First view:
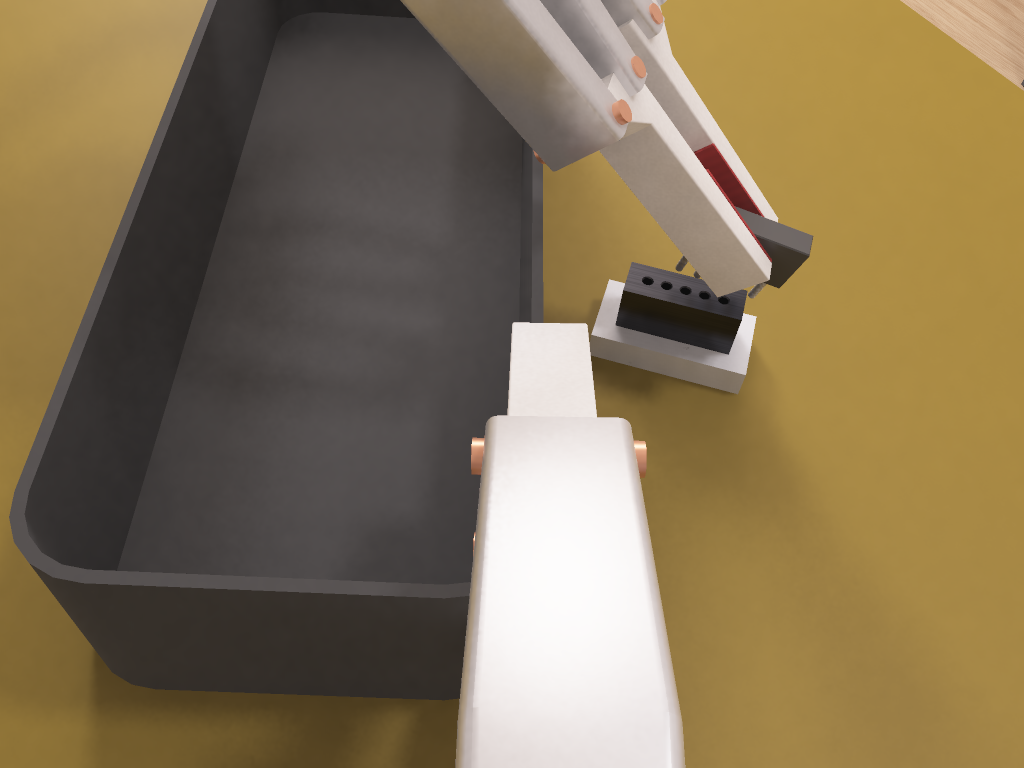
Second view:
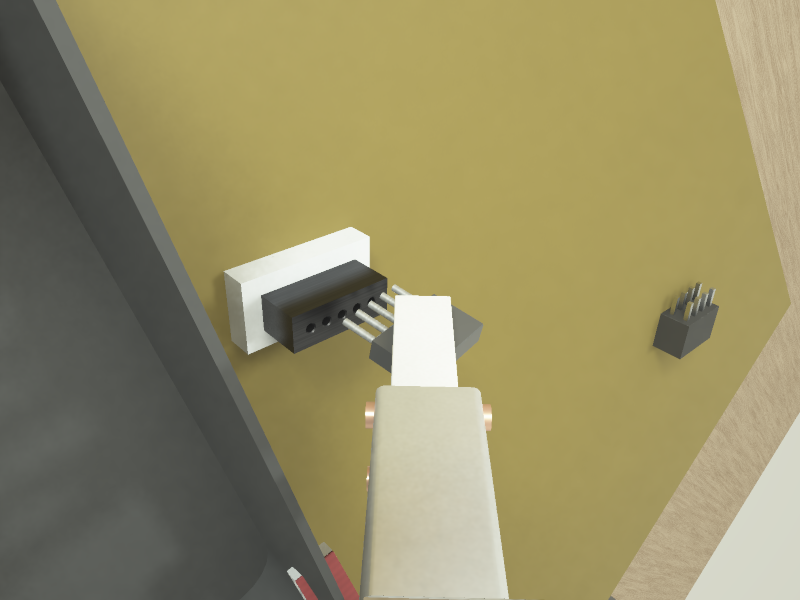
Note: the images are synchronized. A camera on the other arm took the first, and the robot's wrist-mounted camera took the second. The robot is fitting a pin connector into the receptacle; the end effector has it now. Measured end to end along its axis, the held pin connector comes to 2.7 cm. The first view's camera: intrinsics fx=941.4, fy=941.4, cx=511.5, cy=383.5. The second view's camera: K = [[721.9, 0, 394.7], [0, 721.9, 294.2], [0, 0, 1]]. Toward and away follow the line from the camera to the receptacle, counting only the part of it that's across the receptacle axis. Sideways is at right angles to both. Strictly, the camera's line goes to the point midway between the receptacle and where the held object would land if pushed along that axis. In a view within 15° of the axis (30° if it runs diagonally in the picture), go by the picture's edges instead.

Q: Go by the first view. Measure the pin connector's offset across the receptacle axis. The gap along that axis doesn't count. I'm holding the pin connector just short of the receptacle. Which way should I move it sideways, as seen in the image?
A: Left.
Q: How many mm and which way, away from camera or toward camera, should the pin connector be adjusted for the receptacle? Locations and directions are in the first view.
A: 2.6 mm toward the camera.
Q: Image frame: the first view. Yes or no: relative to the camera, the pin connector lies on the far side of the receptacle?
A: Yes
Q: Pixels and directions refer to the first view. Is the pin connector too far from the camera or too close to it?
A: Too far from the camera, by 2.6 mm.
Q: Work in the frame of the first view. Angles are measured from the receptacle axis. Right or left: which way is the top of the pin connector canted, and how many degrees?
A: Right, 12 degrees
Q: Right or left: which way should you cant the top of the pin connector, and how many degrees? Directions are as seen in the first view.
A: Left, 12 degrees
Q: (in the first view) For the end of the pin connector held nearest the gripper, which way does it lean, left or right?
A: right
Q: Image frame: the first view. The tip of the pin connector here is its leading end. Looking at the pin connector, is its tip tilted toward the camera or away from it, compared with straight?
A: away
